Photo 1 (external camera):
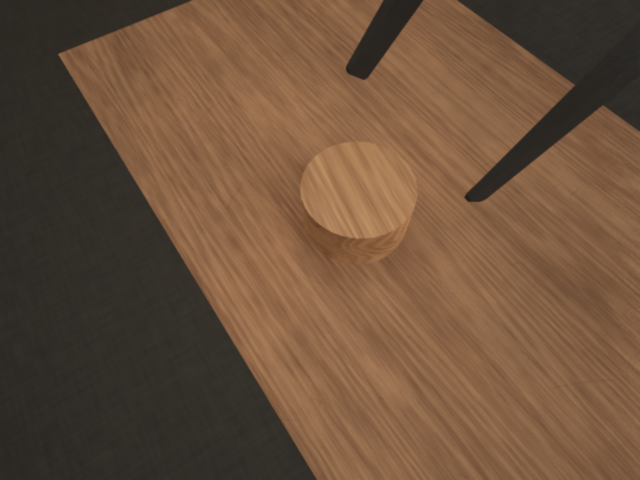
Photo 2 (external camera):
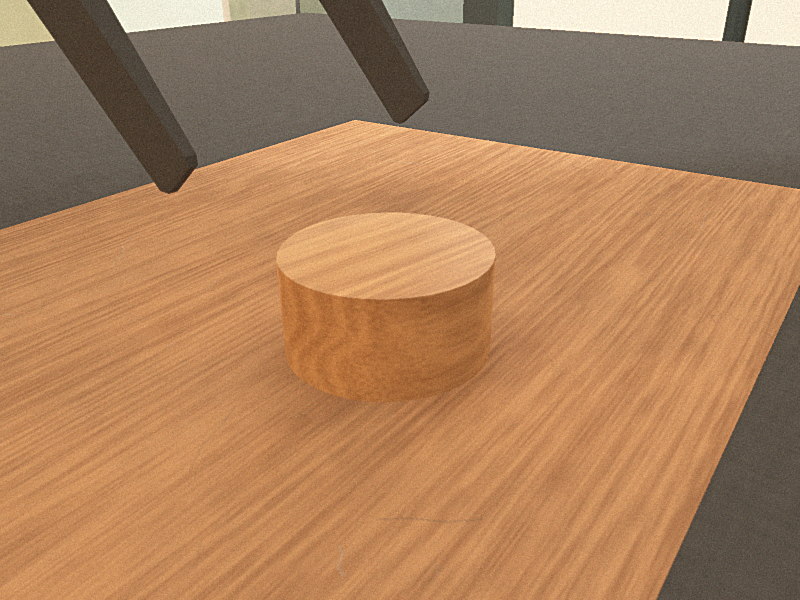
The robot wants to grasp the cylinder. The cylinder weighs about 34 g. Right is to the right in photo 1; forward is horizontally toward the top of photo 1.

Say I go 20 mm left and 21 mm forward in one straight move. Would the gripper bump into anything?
No.
